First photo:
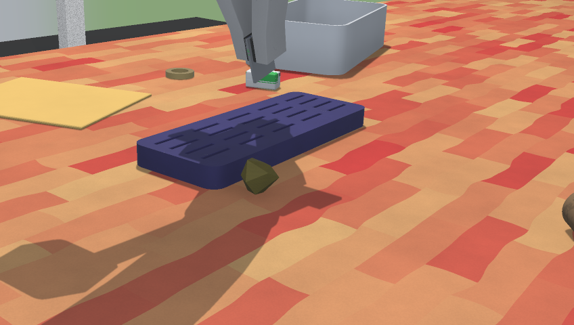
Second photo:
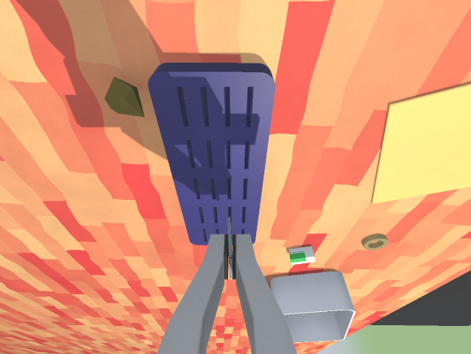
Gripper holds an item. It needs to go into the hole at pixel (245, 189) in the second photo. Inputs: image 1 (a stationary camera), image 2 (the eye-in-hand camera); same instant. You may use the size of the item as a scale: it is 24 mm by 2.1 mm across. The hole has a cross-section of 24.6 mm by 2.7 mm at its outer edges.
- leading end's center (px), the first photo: (264, 75)
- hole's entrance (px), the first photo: (239, 116)
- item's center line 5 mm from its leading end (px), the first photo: (263, 69)
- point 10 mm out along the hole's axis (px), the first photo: (239, 102)
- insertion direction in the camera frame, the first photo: [-0.04, 0.94, 0.35]
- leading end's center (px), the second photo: (229, 229)
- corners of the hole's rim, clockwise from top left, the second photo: (244, 178), (247, 178), (246, 199), (243, 199)
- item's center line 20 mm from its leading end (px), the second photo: (230, 250)
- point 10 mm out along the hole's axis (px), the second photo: (245, 199)
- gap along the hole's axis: 29 mm
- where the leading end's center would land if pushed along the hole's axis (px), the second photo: (229, 199)
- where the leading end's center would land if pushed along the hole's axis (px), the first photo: (263, 116)
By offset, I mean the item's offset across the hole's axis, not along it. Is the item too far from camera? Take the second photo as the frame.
Yes
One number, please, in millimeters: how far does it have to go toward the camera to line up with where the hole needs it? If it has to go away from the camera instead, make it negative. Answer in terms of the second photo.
+12 mm
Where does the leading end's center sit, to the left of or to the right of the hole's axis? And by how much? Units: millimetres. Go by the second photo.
13 mm left
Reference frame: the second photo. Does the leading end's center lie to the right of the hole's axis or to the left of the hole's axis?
left
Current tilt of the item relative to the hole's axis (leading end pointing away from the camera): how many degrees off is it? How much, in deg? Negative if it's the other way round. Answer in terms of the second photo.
15
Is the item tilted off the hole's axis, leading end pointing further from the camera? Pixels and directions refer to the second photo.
yes
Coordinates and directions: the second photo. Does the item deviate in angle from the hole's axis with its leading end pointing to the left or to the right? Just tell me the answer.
left
